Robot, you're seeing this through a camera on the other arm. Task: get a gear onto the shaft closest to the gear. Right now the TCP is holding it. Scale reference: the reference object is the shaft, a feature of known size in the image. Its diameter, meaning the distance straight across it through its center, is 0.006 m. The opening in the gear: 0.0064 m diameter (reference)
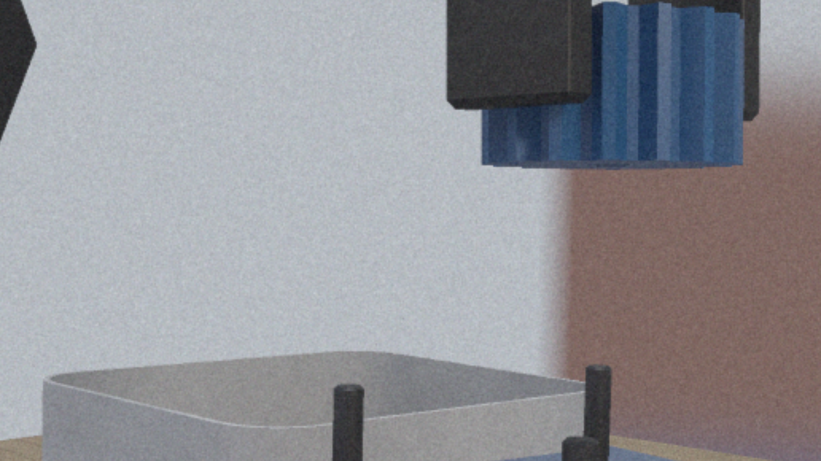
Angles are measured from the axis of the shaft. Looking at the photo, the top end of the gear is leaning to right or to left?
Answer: left

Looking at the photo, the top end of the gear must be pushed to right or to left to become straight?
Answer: right

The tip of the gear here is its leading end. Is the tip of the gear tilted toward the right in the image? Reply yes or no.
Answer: yes

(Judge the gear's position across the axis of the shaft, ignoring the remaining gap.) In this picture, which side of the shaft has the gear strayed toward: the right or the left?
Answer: It has strayed toward the right.

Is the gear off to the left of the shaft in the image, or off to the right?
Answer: It's off to the right.

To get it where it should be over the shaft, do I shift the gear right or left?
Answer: left
